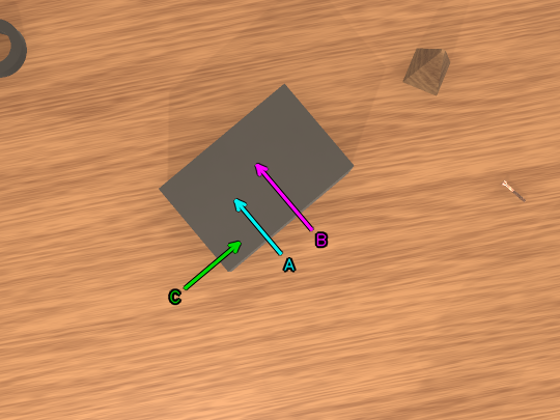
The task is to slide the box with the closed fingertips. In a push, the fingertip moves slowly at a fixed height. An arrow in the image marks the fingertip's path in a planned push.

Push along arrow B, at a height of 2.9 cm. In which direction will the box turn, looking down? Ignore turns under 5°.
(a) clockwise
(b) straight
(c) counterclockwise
c
